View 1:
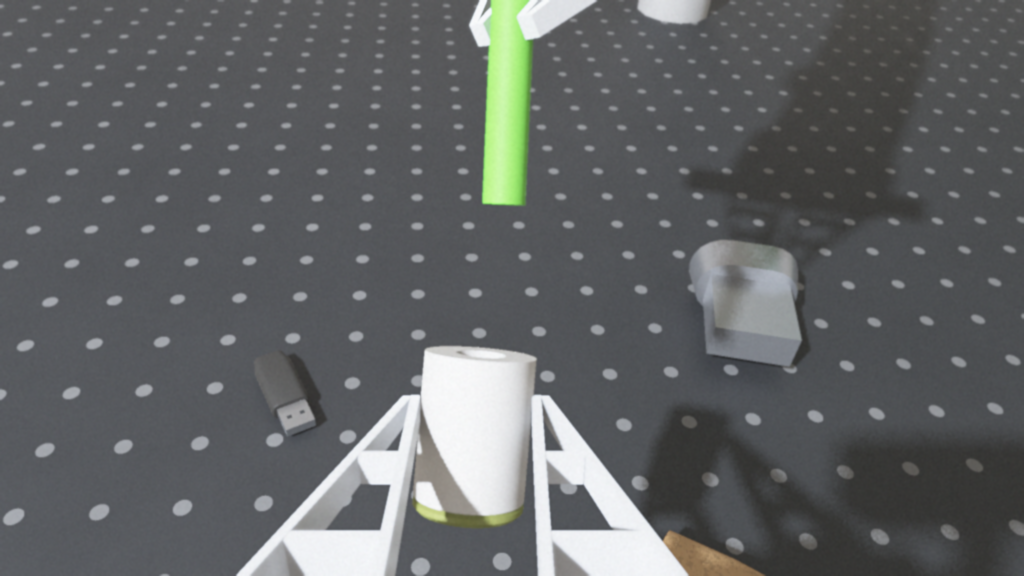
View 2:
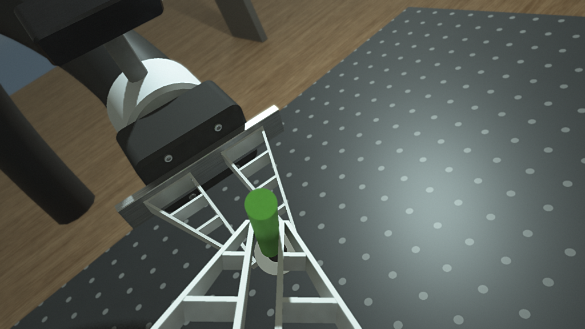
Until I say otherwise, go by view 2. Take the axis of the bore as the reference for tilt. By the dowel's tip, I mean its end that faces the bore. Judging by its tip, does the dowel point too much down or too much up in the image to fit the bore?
down

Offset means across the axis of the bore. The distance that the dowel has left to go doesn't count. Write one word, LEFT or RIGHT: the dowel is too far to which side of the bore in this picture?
LEFT

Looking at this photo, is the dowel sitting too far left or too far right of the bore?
It's sitting too far left.
